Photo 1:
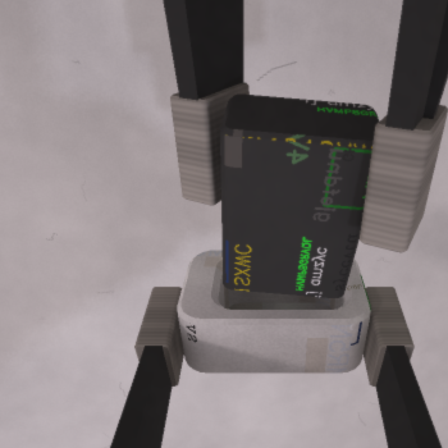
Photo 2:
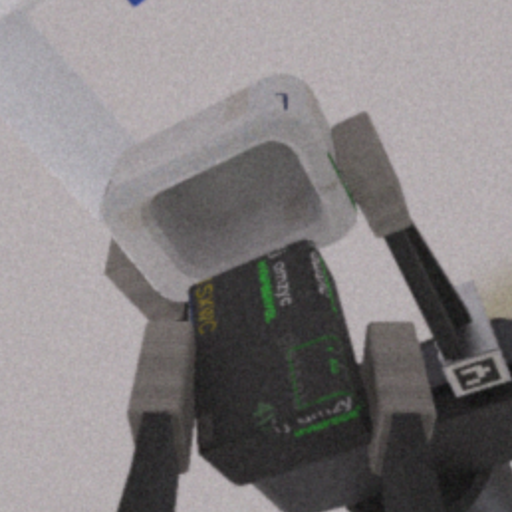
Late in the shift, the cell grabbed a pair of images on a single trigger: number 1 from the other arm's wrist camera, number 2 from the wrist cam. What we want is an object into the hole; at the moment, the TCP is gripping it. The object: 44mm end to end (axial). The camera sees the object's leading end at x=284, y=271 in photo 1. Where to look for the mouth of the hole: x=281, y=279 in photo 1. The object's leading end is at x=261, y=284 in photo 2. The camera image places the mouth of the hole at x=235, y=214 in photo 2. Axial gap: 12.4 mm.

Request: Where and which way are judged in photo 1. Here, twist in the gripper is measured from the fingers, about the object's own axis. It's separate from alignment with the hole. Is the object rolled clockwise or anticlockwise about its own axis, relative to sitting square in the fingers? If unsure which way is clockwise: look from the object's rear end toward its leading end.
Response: anticlockwise

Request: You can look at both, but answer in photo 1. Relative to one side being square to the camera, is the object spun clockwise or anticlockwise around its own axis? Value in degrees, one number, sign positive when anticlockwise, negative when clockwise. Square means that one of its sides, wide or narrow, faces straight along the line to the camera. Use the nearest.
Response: 3

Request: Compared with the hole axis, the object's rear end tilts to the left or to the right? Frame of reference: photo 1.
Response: right

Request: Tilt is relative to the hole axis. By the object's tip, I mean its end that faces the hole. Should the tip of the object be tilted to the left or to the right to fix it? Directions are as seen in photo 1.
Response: The tip should be tilted to the right.

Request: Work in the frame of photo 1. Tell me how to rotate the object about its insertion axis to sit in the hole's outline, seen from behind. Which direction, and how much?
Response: Counterclockwise, 3 degrees

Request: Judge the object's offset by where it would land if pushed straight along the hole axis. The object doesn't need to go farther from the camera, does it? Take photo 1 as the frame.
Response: Yes, it does.

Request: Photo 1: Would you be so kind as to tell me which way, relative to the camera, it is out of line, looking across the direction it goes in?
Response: Toward the camera

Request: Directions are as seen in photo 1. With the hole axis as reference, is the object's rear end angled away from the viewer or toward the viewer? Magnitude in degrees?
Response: 9 degrees toward

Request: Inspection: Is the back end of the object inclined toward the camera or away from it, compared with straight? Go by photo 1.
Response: The back end is inclined 9° toward the camera.

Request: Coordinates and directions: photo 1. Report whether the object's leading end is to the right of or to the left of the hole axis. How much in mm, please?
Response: 0.8 mm right
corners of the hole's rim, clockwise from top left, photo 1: x=223, y=257, x=337, y=257, x=348, y=305, x=215, y=305
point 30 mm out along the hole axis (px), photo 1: x=282, y=192
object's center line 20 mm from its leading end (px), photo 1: x=291, y=213
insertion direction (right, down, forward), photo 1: [0.00, 0.82, 0.57]
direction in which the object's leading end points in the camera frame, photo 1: [-0.06, 0.71, 0.70]
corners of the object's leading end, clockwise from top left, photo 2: x=188, y=286, x=307, y=236, x=332, y=281, x=221, y=326
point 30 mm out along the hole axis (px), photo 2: x=229, y=294
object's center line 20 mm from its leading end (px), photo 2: x=272, y=349
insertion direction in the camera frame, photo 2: [0.01, -0.66, 0.75]
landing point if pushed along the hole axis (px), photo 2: x=262, y=253
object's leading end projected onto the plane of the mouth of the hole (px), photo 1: x=283, y=306
